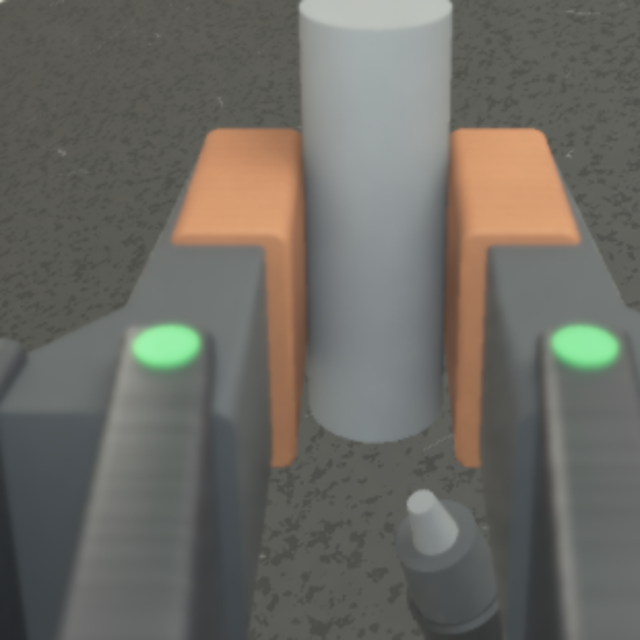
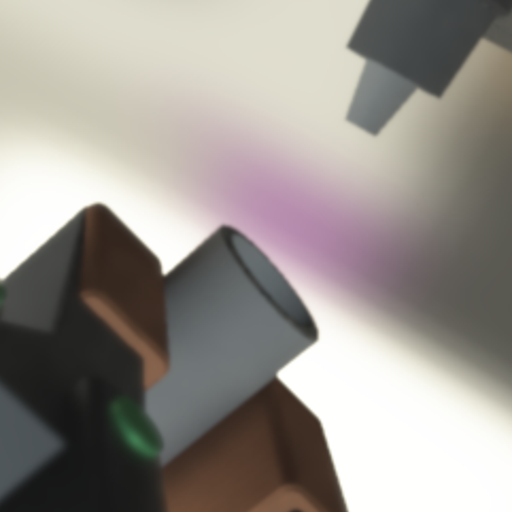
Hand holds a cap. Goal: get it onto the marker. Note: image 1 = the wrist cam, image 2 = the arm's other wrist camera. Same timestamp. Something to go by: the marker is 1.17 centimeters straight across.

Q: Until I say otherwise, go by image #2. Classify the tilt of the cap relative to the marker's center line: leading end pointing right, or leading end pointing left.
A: Right
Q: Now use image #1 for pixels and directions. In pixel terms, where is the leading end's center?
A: [375, 401]
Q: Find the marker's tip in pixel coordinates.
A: [420, 501]
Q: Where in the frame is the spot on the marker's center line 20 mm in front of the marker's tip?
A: [370, 385]
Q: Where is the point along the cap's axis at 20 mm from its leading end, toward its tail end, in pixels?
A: [375, 248]
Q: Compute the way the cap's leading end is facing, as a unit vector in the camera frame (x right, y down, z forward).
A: [0.00, 0.94, 0.35]
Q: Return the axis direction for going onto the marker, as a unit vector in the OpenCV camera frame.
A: [0.31, 0.83, 0.46]
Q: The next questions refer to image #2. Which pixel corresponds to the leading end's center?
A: [272, 280]
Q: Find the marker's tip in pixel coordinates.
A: [360, 128]
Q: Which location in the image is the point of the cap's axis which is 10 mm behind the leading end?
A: [199, 341]
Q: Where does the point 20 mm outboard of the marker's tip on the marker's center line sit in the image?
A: [259, 299]
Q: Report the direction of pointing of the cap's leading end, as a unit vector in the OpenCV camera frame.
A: [0.73, -0.64, -0.24]
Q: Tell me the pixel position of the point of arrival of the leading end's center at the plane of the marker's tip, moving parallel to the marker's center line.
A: [361, 129]
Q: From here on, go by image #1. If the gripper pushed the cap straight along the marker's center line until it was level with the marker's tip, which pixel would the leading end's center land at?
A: [420, 503]
